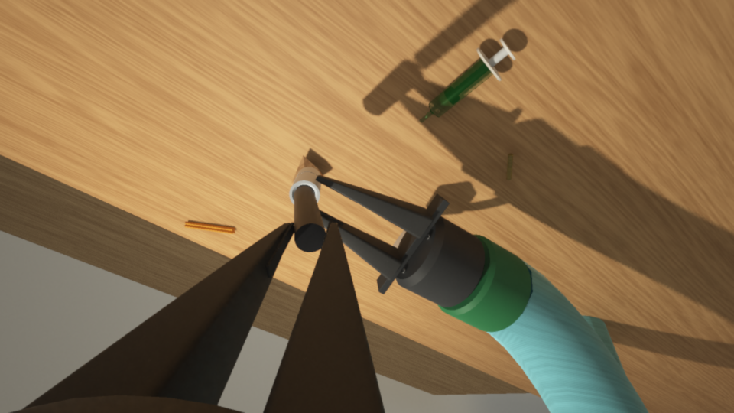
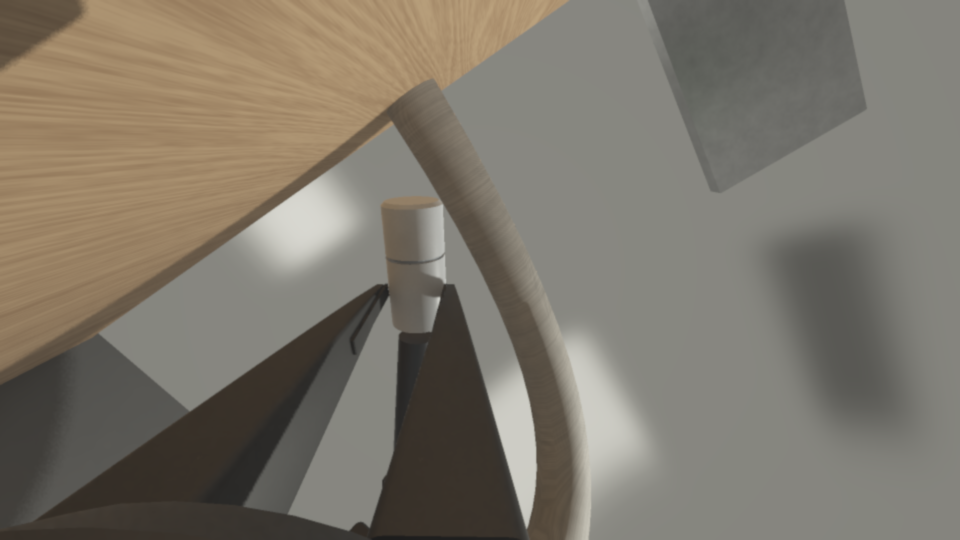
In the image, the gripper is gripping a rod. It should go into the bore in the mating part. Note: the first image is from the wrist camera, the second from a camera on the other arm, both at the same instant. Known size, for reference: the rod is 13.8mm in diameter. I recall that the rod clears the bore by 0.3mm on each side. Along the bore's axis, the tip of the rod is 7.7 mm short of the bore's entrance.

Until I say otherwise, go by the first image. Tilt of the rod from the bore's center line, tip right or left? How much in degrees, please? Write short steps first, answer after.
Tip at (304, 195)
50 mm back along its center line: (308, 221)
If it were straight, that would be at (295, 226)
The difference has a component of 11.1 px right
At about 2.04 px/mm, that's 11.1 / 2.04 = 5.4 mm
Its rear end leans asin(5.4 / 50) = 6° that way, so its tip points left
Answer: left, 6 deg

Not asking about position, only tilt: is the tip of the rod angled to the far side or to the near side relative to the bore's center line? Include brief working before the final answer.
Tip at (304, 195)
50 mm back along its center line: (308, 221)
If it were straight, that would be at (295, 226)
The difference has a component of 7.6 px to the near side
At about 1.83 px/mm, that's 7.6 / 1.83 = 4.2 mm
Its rear end leans asin(4.2 / 50) = 5° that way, so its tip points to the far side
Answer: far side

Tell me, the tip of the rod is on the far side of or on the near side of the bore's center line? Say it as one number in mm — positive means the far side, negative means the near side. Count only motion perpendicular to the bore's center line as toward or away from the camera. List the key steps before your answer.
The first image: tip at (304, 195), bore at (304, 195)
The second image: tip at (416, 336), bore at (420, 319)
Let g be the gap along the axis, d the offset away from the first image's camera, and s the offset to the right in the first image
s ≈ 0.0 mm
In the first image it looks 0.5 mm out along the axis: 0.32 g + 0.95 d = 0.5
In the second image it looks 6.4 mm out along the axis: 0.88 g + 0.19 d + 0.43 s = 6.4
Solving: g = 7.7 mm, d = -2.1 mm
Answer: -2.1
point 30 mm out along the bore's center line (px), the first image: (300, 210)
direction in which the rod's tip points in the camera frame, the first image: [-0.25, -0.30, 0.92]
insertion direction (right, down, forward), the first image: [-0.12, -0.35, 0.93]
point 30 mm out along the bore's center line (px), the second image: (424, 383)
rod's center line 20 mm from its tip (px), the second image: (413, 380)
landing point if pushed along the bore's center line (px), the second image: (414, 318)
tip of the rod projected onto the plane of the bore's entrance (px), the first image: (305, 192)

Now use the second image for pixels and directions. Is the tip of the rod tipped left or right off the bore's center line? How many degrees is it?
right, 7 deg

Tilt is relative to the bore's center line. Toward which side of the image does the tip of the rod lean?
Right
